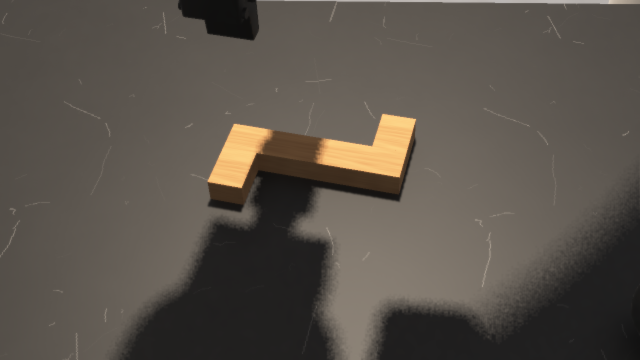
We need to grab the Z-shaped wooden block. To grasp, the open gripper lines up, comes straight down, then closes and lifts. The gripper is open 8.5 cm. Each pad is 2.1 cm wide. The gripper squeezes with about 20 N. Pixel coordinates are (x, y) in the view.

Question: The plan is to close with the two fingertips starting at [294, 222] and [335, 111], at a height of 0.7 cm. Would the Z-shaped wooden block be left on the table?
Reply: No.
